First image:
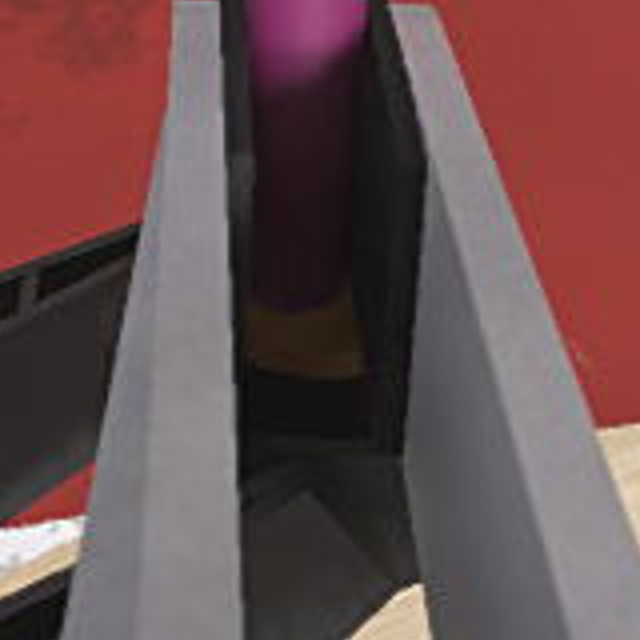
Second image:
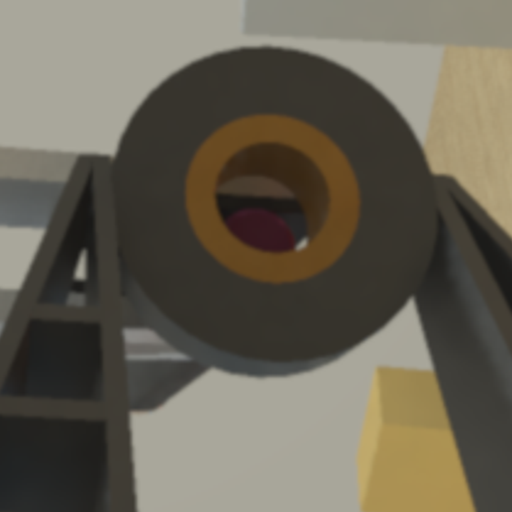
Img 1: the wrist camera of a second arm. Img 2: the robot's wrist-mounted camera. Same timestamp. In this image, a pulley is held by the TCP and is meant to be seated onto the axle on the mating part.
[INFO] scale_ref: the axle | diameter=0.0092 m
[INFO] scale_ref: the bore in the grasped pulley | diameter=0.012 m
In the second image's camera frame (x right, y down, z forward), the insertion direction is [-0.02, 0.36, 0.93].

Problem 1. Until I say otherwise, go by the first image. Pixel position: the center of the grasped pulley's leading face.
(312, 310)

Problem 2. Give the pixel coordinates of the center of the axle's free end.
(290, 283)

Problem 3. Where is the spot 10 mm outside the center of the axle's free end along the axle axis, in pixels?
(285, 384)

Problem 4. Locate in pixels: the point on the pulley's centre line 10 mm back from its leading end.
(308, 415)

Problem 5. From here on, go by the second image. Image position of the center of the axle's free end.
(257, 246)

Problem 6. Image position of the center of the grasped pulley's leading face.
(254, 226)

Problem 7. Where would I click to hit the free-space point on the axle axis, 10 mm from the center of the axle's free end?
(275, 227)

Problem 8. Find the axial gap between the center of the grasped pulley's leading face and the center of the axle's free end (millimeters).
2.0 mm

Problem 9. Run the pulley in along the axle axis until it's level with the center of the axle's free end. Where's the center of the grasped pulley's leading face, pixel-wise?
(251, 230)

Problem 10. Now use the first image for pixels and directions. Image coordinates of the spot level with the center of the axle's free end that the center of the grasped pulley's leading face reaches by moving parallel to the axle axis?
(314, 289)

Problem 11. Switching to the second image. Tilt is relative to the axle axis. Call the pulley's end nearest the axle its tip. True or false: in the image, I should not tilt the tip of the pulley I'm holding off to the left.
False

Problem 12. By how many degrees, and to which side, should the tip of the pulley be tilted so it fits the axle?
3.2° to the left

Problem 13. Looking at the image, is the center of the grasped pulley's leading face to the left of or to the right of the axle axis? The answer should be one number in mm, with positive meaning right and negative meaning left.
-0.6

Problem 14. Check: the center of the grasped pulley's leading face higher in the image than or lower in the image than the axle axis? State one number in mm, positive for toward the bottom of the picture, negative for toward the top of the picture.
-1.9

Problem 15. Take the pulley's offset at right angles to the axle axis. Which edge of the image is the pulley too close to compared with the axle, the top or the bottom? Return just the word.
top

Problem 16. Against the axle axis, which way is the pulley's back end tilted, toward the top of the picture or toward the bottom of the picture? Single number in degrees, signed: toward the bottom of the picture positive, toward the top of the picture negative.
-0.7
